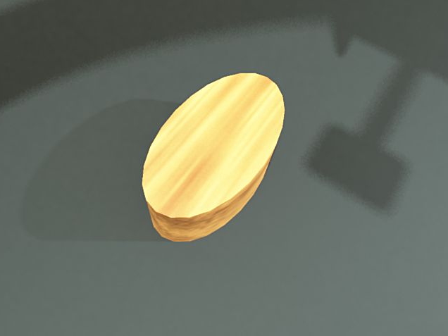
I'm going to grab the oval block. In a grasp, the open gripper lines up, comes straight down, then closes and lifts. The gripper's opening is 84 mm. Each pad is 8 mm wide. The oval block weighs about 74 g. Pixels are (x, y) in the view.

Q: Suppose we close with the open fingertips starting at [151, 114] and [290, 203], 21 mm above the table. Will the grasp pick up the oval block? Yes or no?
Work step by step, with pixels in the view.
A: Way in: clear.
The fingers overlap it by 14 mm from their tips.
Width at the pads: 50 mm
Once gripped, the pads press on it head-on.
Weight: about 74 g
Center of mass: [216, 154], 2 mm horizontally from the middle of where it's gripped
The pads can hold that.
Answer: Yes
